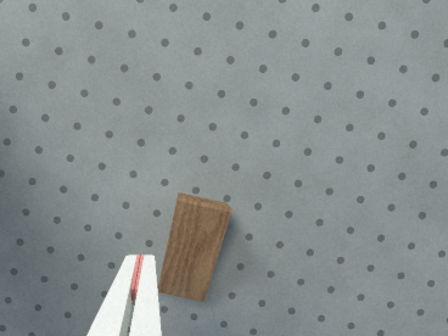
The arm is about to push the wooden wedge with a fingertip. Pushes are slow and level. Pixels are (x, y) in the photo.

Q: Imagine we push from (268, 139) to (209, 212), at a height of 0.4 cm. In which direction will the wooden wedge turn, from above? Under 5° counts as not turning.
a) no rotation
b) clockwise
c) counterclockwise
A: a
